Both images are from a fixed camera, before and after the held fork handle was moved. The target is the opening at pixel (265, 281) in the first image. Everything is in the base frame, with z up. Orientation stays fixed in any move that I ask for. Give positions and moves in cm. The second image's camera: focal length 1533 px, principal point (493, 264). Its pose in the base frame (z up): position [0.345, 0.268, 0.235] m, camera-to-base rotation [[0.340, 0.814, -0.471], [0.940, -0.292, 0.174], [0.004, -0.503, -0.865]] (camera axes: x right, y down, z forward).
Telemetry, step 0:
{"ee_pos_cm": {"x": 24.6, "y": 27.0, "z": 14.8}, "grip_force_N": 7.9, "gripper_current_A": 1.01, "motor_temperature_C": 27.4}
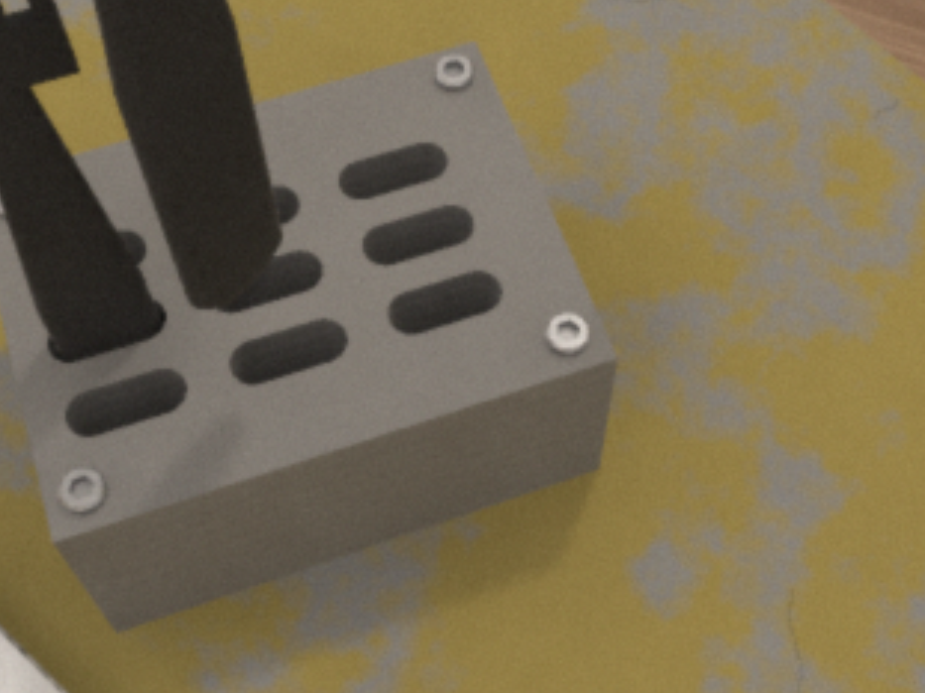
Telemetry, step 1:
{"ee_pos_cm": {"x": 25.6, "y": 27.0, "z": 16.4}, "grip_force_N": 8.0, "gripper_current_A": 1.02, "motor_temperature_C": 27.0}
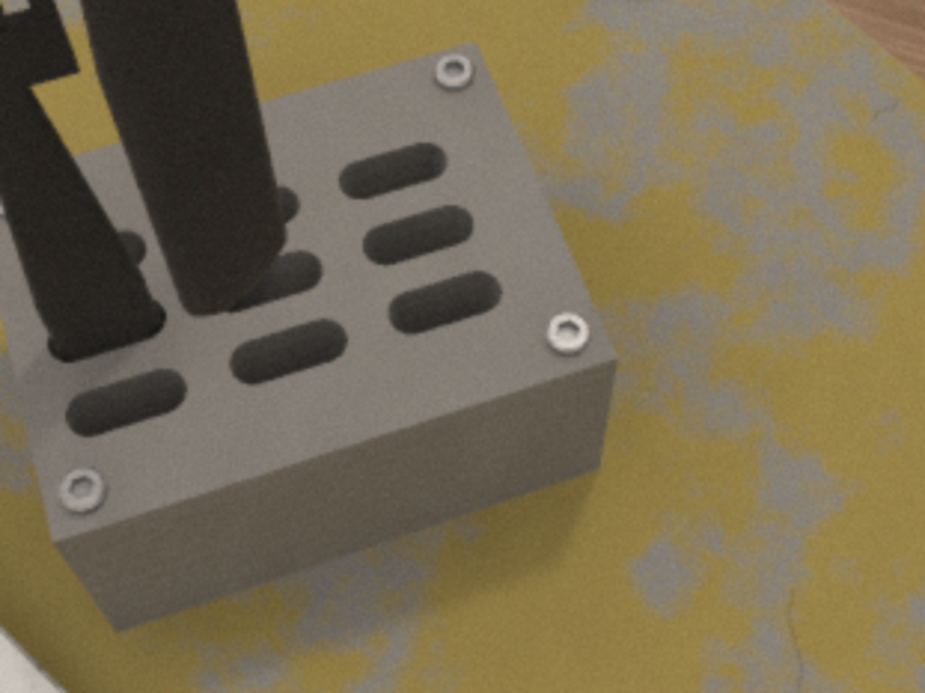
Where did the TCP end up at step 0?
{"x": 24.6, "y": 27.0, "z": 14.8}
